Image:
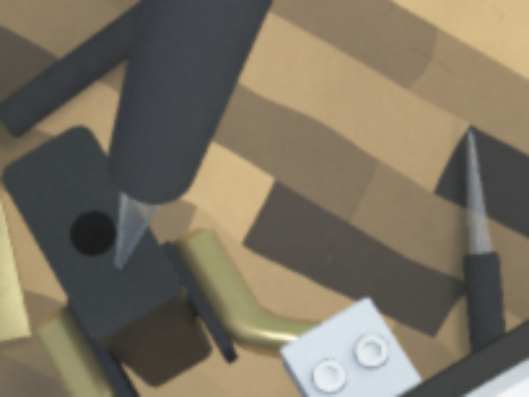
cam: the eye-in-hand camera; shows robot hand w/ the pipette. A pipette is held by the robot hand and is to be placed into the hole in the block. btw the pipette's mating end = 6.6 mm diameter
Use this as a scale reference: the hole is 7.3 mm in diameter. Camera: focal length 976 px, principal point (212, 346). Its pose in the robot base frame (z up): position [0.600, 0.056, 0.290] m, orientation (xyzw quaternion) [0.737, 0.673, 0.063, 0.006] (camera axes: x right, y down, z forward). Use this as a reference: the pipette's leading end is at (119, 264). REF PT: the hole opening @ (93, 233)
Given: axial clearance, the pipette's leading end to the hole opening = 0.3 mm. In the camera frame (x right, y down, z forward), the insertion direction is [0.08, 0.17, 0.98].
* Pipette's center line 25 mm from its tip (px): (139, 201)
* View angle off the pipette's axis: 20 degrees
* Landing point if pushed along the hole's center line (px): (119, 264)

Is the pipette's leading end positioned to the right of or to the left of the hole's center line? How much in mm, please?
4.3 mm right

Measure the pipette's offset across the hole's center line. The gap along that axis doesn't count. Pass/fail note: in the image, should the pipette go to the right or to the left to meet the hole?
To the left

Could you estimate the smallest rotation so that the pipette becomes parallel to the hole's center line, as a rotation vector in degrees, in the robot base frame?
[16, 3, 5]

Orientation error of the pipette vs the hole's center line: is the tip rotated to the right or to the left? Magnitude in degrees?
16 degrees left

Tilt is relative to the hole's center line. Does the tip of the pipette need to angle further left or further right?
Further right

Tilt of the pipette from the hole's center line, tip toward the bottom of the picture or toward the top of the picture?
Down

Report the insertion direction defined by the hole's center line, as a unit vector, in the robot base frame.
[0.27, 0.14, -0.95]

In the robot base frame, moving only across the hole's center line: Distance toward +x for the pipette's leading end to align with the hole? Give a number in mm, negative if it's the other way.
-5.2

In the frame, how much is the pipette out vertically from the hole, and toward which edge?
5.1 mm, toward the bottom edge

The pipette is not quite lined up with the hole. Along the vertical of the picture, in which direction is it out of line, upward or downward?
Downward
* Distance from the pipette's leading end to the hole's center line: 6.7 mm
